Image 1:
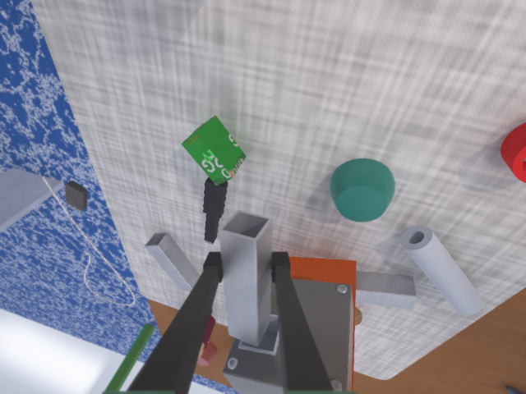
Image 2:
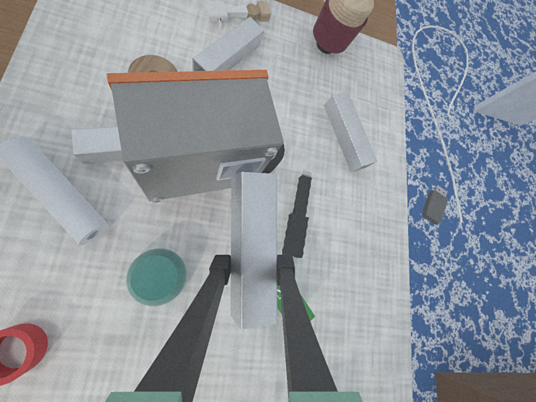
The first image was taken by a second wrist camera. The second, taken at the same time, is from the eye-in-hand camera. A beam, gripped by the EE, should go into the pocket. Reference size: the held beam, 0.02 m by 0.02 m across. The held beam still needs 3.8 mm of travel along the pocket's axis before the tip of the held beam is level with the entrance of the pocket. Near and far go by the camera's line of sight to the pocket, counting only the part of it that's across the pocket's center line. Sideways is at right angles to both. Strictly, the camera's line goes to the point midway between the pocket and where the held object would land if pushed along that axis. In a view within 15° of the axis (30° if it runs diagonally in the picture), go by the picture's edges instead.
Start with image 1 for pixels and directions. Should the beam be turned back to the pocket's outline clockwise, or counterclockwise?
counterclockwise
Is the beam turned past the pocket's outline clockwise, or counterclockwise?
clockwise
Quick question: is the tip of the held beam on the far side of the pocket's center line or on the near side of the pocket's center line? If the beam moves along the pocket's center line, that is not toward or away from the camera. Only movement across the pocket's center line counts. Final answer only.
Far side
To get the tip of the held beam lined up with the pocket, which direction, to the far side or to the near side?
Near side
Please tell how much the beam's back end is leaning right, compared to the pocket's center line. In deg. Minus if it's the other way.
15
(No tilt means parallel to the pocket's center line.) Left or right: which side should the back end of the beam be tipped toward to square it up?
Left
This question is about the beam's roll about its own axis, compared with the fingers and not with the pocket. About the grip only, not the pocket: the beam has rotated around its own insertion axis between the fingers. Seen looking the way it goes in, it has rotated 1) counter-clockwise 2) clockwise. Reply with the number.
2
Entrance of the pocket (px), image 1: (261,331)
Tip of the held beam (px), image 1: (250,326)
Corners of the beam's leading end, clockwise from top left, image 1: (242,308), (271,319), (258,347), (227,334)
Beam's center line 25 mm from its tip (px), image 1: (249,298)
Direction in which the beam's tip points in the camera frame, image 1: [0.00, 0.87, 0.49]
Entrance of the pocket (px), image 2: (240,170)
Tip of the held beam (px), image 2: (253,175)
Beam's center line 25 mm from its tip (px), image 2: (253,221)
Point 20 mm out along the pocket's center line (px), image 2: (248,206)
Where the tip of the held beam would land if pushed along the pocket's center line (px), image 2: (251,168)
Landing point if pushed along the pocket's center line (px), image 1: (251,329)
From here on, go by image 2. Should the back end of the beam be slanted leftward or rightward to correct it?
It should be slanted rightward.
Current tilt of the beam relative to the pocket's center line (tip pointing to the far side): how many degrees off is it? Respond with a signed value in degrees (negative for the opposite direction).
-8
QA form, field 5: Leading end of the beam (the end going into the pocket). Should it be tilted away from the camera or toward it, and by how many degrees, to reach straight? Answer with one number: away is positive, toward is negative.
8°
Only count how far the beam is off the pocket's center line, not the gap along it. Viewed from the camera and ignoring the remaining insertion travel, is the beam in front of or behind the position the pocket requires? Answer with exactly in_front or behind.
behind
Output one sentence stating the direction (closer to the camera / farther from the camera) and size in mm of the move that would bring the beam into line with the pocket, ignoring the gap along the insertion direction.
Move it 2 mm closer to the camera.
